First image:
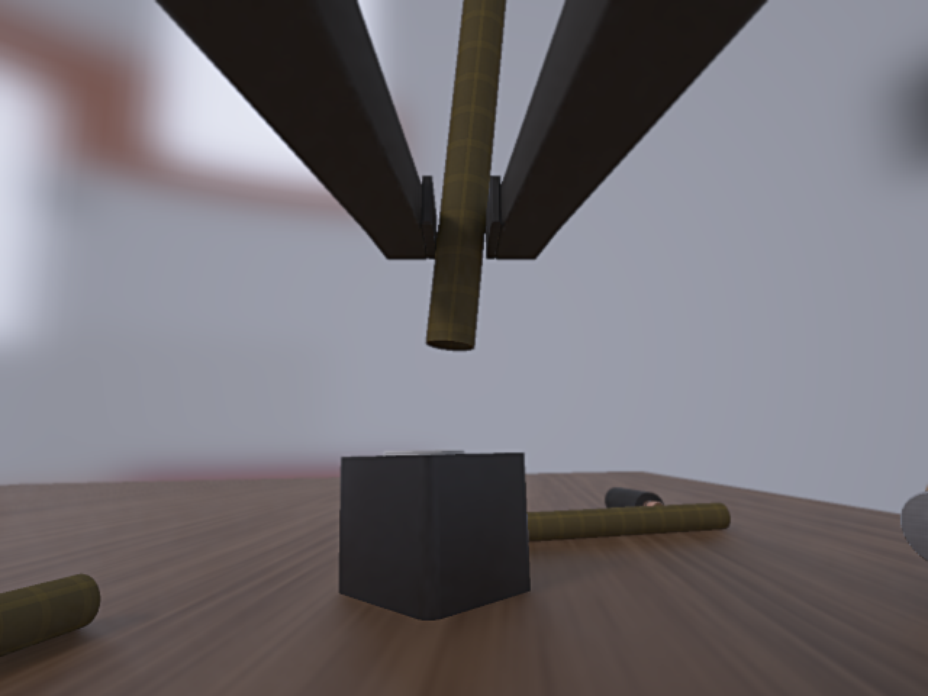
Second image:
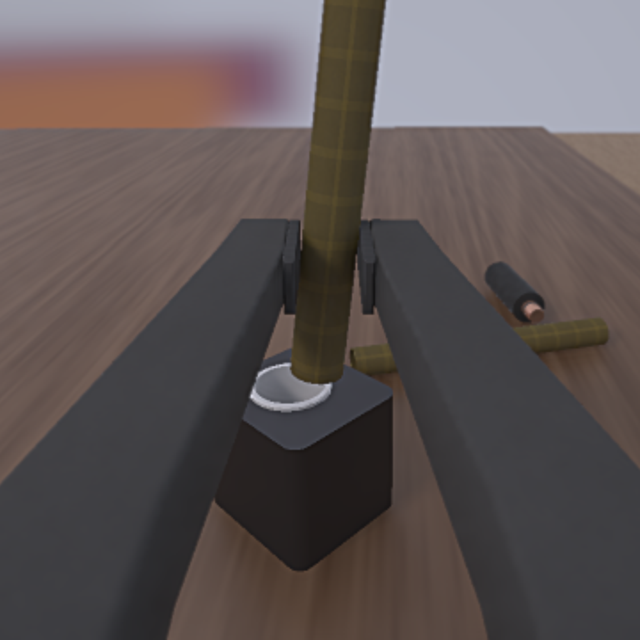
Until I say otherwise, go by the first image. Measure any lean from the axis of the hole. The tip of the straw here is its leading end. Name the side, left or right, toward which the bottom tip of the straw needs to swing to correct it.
right

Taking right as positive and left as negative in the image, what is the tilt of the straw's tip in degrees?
-7°

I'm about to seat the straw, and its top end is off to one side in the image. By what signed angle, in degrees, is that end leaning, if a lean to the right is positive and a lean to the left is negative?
7°

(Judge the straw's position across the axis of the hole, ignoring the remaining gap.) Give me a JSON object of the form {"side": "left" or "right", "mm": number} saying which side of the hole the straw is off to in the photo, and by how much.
{"side": "right", "mm": 6.7}

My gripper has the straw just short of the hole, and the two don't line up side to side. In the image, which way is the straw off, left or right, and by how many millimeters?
Right, 6.7 mm

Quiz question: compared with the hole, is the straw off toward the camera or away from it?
Toward it

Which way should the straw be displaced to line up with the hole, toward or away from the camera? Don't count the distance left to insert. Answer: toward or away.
away

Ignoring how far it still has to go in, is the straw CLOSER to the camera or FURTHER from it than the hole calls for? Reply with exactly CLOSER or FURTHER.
CLOSER
